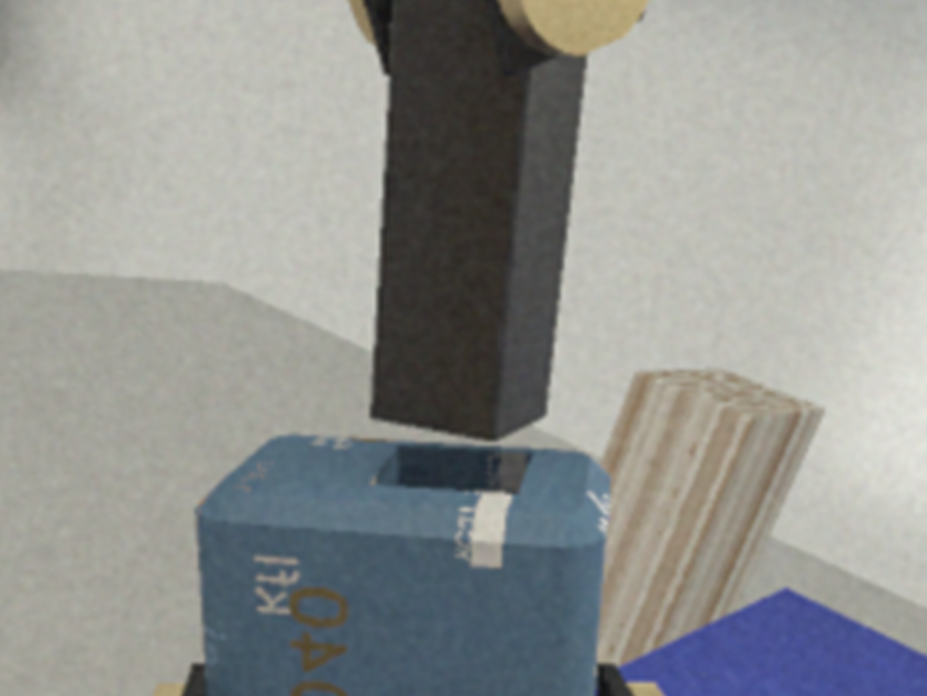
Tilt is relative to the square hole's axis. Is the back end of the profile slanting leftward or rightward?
It slants rightward.

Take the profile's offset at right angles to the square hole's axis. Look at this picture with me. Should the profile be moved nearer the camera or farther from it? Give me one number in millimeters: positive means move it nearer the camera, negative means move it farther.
+2.3 mm
